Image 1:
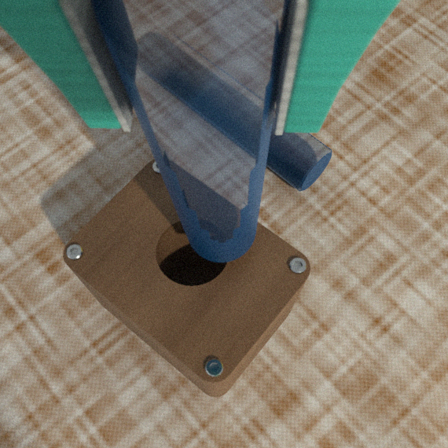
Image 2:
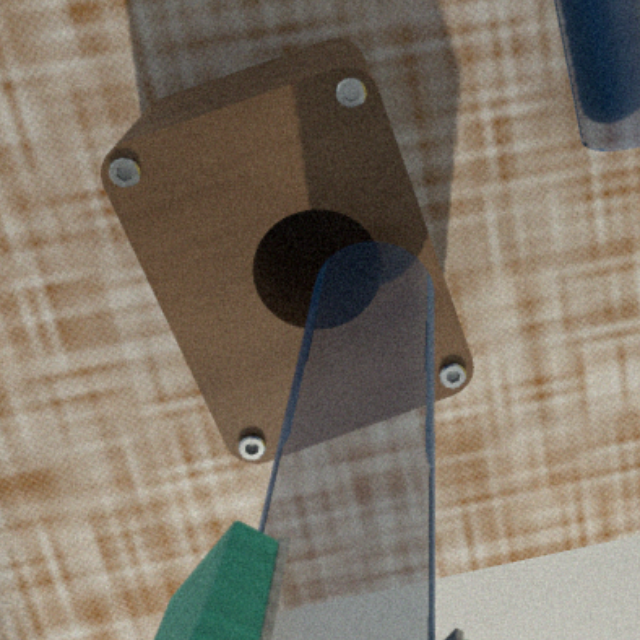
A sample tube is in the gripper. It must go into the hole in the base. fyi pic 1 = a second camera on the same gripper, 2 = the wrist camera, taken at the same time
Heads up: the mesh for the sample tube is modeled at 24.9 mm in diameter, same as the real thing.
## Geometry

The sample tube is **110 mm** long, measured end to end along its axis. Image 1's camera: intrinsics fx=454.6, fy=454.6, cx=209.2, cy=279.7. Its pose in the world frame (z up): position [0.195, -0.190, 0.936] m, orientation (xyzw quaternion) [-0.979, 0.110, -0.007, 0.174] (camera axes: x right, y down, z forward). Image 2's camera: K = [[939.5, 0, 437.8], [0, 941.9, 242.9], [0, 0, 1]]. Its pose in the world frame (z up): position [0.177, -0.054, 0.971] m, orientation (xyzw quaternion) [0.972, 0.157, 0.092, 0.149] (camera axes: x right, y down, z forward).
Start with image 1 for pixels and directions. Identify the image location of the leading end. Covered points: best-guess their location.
(221, 229)
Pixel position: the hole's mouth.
(192, 251)
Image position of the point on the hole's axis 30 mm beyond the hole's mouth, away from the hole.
(186, 212)
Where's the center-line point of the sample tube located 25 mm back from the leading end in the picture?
(218, 206)
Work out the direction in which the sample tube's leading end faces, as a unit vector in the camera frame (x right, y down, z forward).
[0.06, 0.17, 0.98]
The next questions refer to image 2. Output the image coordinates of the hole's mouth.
(317, 270)
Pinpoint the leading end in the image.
(374, 292)
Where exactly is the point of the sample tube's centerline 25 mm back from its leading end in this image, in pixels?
(367, 359)
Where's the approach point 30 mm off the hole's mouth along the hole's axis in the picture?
(319, 327)
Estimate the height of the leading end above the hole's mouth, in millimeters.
9.2
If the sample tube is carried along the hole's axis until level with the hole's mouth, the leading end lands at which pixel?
(371, 277)
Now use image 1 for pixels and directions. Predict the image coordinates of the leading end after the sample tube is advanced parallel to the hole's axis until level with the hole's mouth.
(221, 240)
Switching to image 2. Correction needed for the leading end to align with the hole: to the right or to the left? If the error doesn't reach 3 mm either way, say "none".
Left
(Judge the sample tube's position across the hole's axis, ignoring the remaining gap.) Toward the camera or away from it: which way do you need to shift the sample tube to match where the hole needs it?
Toward
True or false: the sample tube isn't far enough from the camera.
False
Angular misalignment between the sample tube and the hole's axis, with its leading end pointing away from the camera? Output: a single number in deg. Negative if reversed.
-7
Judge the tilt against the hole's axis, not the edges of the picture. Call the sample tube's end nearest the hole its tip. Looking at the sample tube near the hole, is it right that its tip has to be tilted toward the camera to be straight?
No
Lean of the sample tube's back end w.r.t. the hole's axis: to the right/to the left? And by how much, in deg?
8° left
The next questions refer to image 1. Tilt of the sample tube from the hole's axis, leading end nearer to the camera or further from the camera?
Further
